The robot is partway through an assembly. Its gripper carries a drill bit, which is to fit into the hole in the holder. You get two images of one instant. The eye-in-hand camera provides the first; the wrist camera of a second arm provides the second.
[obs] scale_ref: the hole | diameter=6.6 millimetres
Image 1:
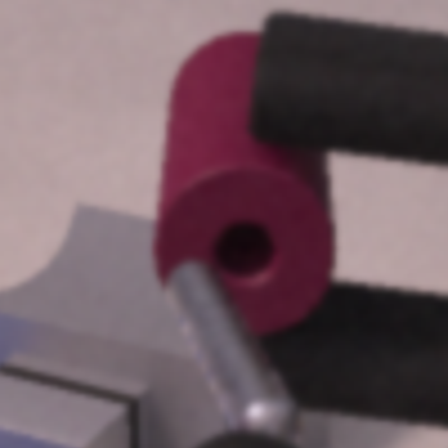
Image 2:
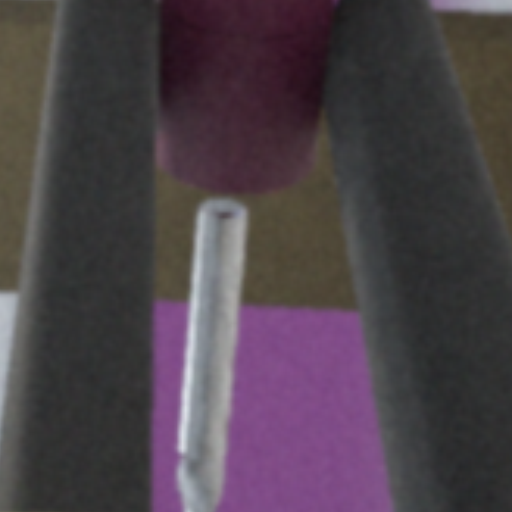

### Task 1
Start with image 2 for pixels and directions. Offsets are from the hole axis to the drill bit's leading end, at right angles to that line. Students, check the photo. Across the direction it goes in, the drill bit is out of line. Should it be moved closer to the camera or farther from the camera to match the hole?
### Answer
Closer

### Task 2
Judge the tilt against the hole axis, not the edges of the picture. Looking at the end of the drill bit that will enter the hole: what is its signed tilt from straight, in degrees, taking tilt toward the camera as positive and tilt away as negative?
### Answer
-13.3°

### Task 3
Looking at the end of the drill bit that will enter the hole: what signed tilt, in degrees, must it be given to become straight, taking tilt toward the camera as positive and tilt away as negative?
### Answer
13.3°

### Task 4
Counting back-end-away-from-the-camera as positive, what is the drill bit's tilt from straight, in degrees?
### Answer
-13.3 degrees
